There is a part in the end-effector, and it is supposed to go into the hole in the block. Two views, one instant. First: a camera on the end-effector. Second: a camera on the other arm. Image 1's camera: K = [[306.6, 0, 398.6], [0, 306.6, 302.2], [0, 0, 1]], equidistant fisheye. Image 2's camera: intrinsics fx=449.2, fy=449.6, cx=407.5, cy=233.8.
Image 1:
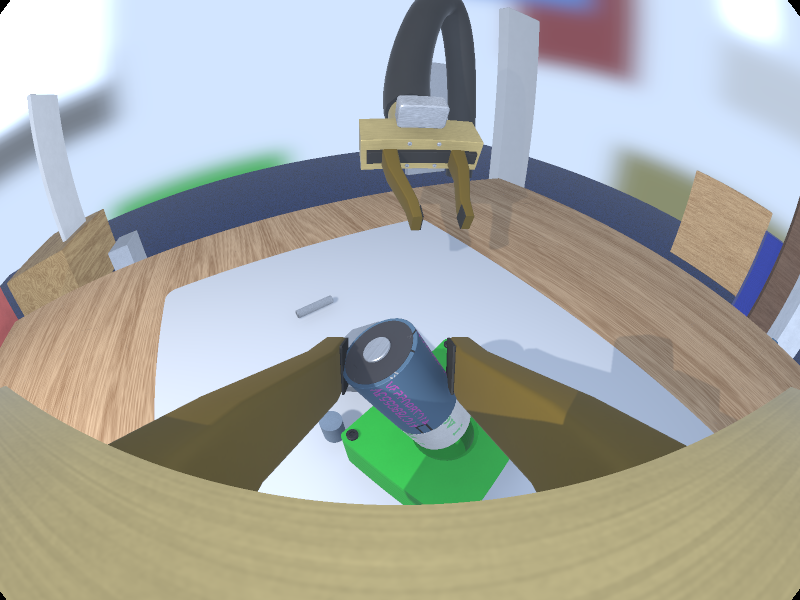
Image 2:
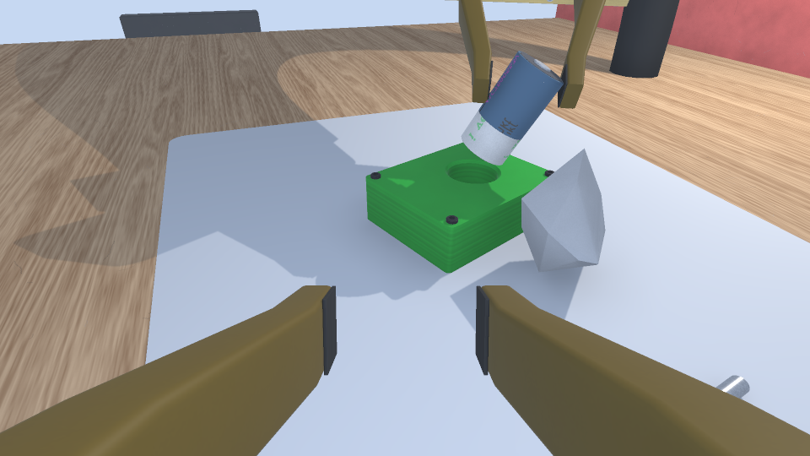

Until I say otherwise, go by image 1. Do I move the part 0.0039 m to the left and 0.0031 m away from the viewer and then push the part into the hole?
No. That move goes the wrong way. Tilt the part's upper end 27° to the right and 10° away from the viewer, pivoting on its tip. Shift the part 0.0039 m to the right and 0.0031 m away from the viewer. Then slide it straight in.
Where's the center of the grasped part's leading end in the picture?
(439,419)
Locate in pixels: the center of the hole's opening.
(445,430)
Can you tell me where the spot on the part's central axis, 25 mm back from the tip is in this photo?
(418,397)
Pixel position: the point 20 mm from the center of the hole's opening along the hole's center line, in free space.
(449,411)
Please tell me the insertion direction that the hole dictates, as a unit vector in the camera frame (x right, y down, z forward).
[0.00, 0.79, 0.61]
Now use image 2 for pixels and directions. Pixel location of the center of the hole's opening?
(472,170)
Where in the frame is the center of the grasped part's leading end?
(482,149)
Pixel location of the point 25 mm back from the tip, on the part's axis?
(504,117)
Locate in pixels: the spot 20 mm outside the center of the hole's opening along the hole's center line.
(475,142)
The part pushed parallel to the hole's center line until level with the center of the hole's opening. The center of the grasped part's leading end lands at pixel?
(479,170)
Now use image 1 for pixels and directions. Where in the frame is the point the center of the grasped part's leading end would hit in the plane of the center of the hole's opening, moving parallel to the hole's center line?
(437,433)
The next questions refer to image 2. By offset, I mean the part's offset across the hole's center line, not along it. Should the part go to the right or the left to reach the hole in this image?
The left
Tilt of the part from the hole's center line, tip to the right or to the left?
Left
